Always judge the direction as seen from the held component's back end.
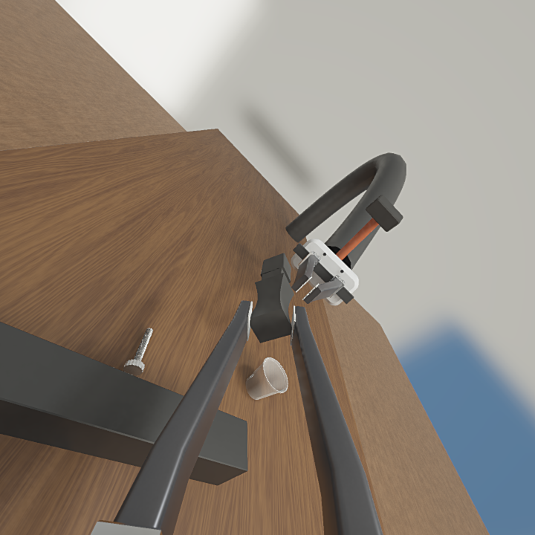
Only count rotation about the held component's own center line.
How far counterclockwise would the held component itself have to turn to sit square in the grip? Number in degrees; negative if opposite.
-28.3
